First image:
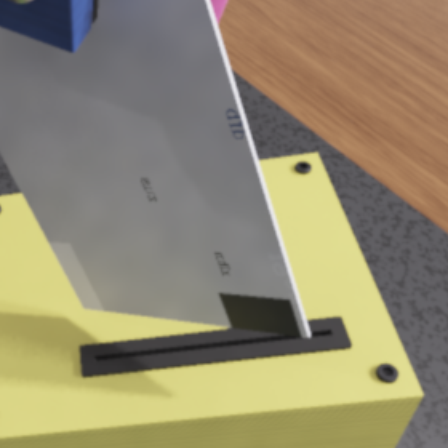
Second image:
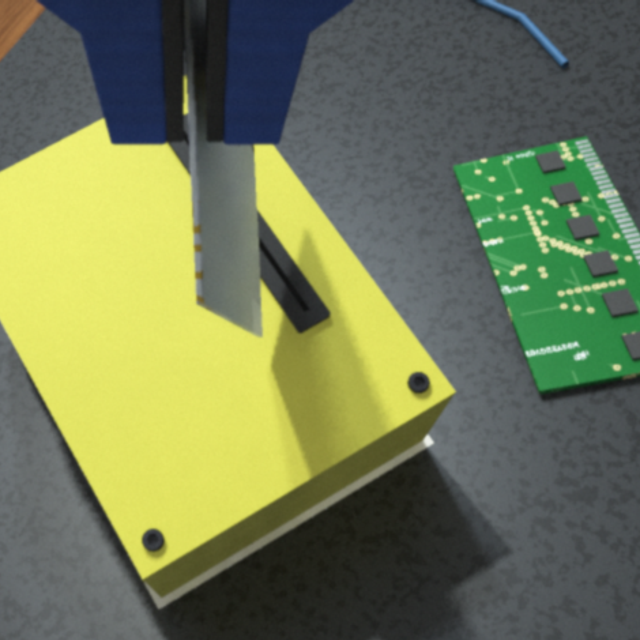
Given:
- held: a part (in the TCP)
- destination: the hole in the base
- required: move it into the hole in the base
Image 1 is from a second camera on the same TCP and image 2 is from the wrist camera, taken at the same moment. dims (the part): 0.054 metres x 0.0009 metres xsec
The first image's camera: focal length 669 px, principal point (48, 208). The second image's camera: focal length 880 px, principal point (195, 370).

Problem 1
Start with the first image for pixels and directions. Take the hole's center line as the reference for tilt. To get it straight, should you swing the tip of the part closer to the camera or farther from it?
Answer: farther

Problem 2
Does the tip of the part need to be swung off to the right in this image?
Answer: No.

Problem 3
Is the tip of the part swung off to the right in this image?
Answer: Yes.

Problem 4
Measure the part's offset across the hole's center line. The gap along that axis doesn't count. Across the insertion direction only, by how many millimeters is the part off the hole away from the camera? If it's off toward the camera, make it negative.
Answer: -1.0 mm

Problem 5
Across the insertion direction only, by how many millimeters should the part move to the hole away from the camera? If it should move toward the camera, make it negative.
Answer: +1.0 mm

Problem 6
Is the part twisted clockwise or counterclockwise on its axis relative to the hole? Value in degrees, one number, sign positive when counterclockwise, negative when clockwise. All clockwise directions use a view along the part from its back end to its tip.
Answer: -30

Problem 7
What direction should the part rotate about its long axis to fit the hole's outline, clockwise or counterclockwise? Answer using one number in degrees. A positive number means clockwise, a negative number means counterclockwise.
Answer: -30

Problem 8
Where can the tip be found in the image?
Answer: (184, 320)

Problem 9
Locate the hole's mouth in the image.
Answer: (211, 345)

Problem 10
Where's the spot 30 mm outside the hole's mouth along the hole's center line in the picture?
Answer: (213, 268)

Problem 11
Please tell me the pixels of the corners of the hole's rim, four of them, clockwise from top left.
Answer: (98, 355), (326, 330), (328, 335), (98, 360)

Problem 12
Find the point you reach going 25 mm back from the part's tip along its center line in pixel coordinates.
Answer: (147, 235)

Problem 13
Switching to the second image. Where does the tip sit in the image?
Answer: (255, 209)

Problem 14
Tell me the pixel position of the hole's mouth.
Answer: (241, 216)

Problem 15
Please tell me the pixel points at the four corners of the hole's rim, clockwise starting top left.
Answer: (180, 134), (185, 131), (307, 305), (302, 308)

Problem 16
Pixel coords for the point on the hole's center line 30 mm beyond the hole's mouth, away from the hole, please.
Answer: (239, 137)

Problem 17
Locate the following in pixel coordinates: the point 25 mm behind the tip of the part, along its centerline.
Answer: (243, 183)

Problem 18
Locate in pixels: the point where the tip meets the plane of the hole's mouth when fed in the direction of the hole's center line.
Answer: (255, 236)

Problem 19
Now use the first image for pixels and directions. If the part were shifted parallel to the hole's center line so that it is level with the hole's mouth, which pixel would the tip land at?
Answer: (184, 348)

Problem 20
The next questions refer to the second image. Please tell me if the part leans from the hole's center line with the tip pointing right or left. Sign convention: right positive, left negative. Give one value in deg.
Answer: 5
